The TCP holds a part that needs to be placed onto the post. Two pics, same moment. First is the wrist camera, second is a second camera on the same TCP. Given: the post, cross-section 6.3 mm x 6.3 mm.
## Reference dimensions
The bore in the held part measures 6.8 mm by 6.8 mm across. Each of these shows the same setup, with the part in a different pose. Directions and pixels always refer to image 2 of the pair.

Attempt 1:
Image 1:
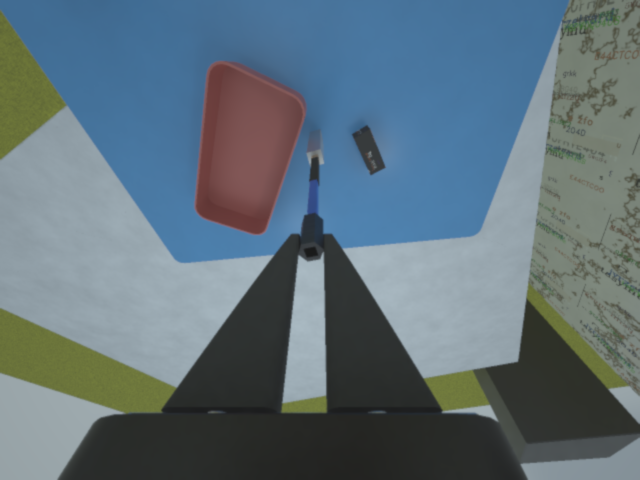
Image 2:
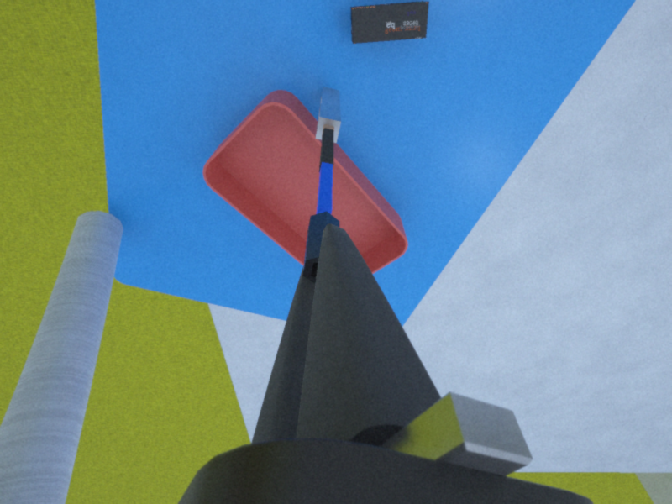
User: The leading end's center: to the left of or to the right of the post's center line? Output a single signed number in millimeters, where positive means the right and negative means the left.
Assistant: 0.0
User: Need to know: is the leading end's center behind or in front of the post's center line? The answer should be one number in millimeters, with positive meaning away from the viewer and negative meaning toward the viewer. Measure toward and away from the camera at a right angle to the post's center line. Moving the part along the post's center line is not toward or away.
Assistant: 0.0
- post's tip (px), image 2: [323, 214]

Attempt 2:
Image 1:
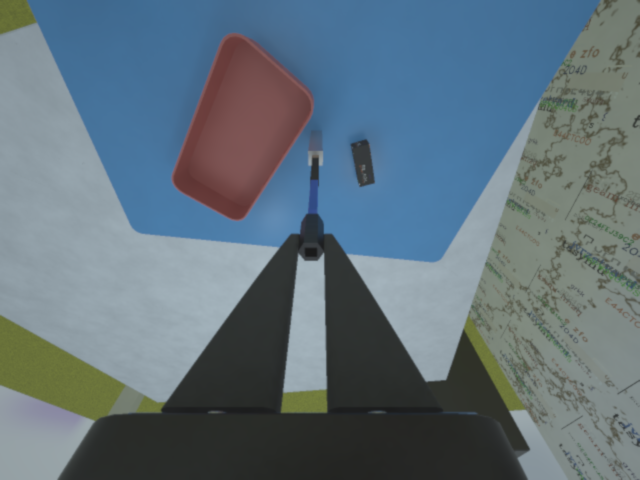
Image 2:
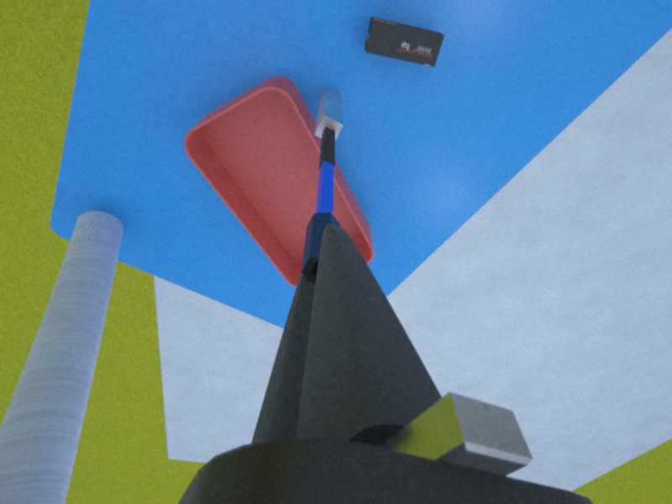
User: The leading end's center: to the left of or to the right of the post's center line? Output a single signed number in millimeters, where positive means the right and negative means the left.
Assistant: 0.0
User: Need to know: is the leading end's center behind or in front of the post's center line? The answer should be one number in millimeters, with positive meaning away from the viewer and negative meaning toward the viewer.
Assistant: 0.0
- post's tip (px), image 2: [324, 213]
